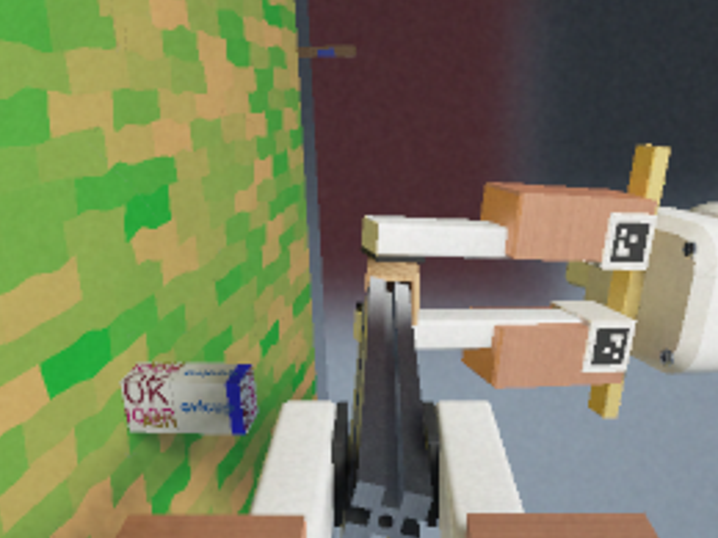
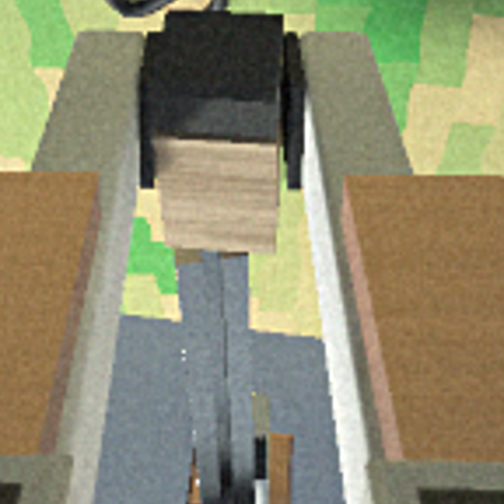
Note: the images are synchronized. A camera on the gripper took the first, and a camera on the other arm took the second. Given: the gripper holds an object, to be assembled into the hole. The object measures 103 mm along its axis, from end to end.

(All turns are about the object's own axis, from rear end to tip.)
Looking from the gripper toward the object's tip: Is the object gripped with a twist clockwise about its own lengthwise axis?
Yes

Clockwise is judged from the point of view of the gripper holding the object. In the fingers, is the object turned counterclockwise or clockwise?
Clockwise

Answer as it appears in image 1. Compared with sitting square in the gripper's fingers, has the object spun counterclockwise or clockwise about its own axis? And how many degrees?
15 degrees clockwise
